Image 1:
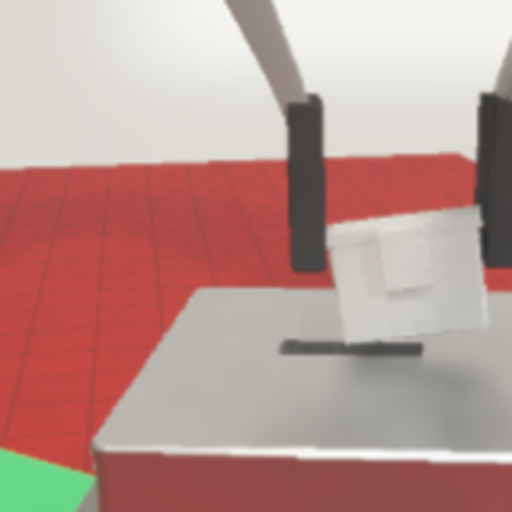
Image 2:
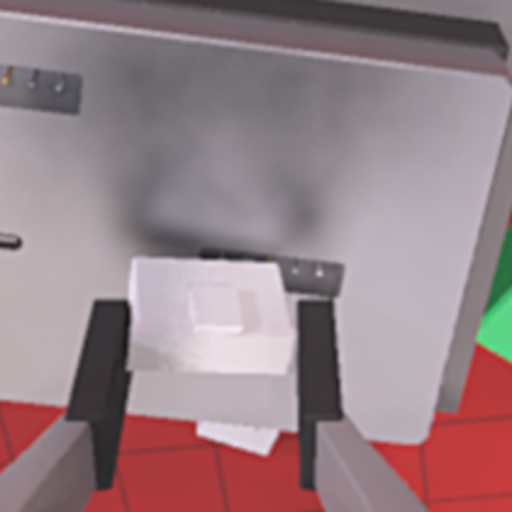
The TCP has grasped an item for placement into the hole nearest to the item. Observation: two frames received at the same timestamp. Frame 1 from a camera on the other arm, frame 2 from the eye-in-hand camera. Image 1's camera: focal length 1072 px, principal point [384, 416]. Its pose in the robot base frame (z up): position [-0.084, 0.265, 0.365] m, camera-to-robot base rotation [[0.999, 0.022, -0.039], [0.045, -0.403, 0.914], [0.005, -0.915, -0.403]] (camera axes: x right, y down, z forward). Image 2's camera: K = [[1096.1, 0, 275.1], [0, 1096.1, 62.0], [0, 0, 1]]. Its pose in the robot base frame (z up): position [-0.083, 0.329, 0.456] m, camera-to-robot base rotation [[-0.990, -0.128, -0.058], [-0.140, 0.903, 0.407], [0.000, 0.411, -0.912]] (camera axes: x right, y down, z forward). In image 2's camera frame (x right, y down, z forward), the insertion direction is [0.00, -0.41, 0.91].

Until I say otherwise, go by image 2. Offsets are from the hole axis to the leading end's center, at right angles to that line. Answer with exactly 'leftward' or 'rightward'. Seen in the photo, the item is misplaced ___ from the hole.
leftward

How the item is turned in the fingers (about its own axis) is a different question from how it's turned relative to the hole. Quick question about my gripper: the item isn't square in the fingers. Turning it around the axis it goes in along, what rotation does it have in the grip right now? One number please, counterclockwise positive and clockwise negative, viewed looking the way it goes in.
-9°

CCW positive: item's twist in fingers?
-9°

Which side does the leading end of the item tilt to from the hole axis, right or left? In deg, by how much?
left, 9°

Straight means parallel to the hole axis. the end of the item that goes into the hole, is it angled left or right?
left
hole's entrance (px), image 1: [350, 348]
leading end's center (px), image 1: [416, 330]
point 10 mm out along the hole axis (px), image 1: [350, 291]
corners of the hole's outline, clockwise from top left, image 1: [281, 339], [423, 342], [423, 357], [276, 354]
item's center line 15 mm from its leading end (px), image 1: [404, 243]
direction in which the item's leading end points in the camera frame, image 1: [0.15, 0.91, 0.38]
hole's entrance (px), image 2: [270, 273]
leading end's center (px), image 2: [203, 276]
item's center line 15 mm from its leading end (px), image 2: [212, 336]
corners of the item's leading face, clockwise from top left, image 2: [132, 256], [278, 262], [271, 295], [128, 289]
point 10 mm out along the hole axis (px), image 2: [270, 309]
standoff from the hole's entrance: 4 mm
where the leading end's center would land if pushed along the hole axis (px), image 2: [205, 263]
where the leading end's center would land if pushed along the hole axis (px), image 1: [416, 350]
